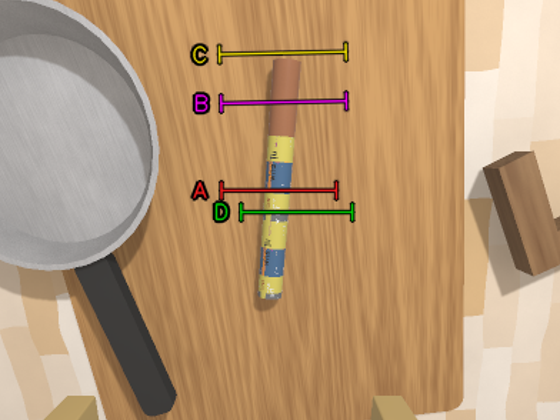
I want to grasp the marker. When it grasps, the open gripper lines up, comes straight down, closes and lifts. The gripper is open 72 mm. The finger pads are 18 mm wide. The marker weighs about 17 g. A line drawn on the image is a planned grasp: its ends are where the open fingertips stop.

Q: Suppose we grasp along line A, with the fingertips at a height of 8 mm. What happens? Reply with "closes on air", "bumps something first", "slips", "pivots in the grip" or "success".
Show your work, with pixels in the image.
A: Open fingertips: (221, 190) and (336, 190)
Way in: clear.
The fingers overlap it by 8 mm from their tips.
Width at the pads: 16 mm
Once gripped, the pads press on it head-on.
Weight: about 17 g
Center of mass: (277, 187), 2 mm horizontally from the middle of where it's gripped
The pads can hold that.
Answer: success
